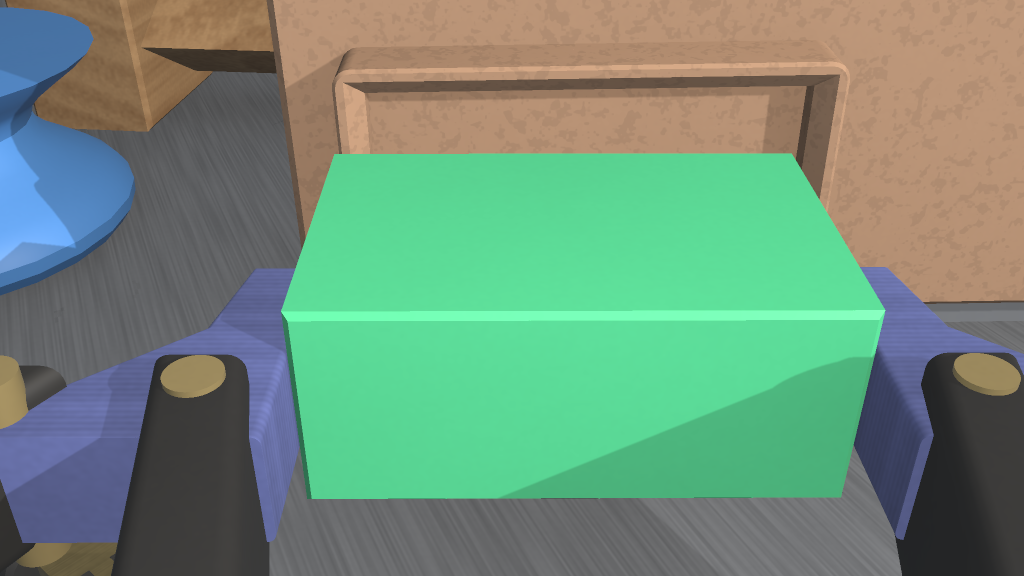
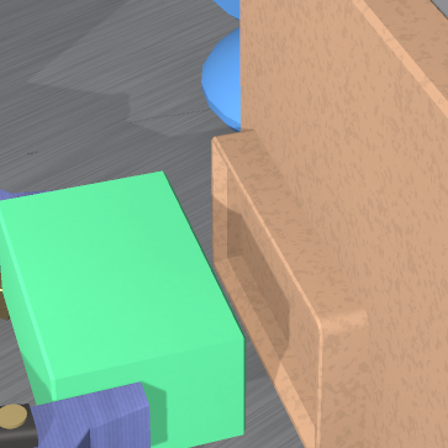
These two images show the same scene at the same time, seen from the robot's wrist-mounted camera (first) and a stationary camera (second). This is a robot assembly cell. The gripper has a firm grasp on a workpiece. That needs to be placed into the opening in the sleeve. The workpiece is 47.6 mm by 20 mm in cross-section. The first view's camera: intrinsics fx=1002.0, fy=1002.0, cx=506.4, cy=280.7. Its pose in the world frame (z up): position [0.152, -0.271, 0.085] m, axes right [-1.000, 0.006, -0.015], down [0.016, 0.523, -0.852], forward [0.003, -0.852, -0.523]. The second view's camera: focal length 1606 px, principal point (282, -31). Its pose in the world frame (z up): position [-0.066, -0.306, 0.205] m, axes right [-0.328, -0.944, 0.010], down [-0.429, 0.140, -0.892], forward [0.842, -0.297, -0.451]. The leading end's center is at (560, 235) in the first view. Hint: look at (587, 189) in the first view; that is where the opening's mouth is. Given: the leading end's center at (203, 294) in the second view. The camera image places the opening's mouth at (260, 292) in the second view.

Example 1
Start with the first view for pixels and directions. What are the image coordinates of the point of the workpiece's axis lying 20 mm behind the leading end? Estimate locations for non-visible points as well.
(571, 339)
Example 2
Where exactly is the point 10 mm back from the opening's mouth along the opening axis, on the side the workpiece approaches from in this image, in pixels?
(594, 230)
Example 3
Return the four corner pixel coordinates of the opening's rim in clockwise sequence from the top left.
(362, 99), (819, 92), (791, 270), (379, 276)
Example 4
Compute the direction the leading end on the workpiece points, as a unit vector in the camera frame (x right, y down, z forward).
[-0.01, -0.52, 0.85]
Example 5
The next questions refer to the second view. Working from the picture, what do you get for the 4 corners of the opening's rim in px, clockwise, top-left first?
(216, 157), (312, 330), (310, 443), (217, 260)
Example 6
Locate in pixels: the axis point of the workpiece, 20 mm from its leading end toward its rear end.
(89, 318)
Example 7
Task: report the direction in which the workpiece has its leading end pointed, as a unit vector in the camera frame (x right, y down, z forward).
[0.94, -0.14, 0.30]
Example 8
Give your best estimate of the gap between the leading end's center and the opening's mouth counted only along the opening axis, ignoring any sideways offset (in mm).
9.0
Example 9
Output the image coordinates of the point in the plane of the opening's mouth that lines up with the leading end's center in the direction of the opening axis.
(253, 284)
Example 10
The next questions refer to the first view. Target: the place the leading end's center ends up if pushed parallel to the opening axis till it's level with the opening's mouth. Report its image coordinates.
(556, 198)
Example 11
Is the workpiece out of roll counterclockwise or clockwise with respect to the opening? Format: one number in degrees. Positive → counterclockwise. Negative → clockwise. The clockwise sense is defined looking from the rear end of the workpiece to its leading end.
-1
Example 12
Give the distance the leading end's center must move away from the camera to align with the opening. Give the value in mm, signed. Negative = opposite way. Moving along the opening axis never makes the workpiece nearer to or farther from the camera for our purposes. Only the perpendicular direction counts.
-0.6
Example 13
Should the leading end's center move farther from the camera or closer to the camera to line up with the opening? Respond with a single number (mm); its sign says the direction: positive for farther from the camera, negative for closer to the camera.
-0.6
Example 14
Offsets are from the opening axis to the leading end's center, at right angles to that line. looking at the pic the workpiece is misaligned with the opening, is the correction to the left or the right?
to the right
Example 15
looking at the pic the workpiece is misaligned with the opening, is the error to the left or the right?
to the left
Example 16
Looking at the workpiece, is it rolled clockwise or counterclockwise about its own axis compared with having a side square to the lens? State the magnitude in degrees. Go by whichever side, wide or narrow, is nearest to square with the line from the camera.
7 degrees clockwise
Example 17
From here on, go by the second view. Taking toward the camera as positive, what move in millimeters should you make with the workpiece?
3.5 mm
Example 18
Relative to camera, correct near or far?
Near
